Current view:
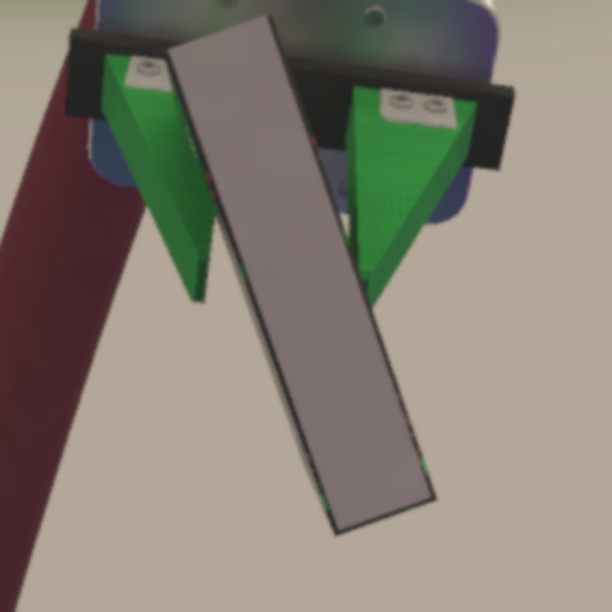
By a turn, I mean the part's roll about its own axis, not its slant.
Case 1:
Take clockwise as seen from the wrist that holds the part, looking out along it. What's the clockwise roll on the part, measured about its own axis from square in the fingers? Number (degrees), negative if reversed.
26
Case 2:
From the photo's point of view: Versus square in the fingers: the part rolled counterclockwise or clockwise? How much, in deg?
26° counterclockwise
